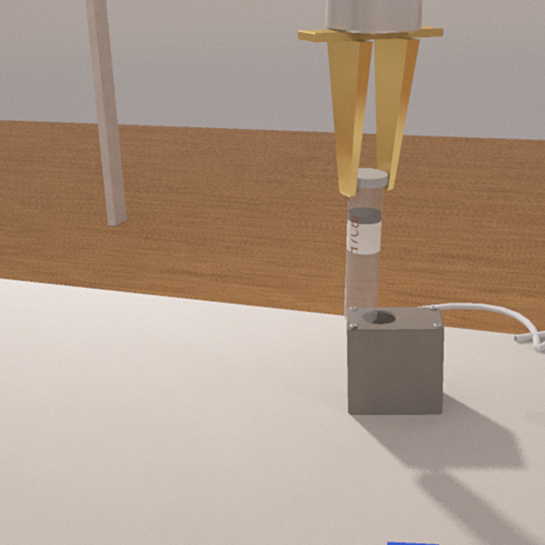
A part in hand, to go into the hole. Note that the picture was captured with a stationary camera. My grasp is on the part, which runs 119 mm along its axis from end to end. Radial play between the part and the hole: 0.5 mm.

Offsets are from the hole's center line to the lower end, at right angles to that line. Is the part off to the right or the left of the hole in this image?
The left
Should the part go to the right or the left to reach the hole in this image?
The right
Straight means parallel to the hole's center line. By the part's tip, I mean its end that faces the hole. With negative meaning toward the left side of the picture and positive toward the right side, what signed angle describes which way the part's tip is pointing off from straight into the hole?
-3°
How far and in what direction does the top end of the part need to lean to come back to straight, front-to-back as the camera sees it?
2° away from the camera
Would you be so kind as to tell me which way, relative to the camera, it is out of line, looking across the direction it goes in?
Toward the camera
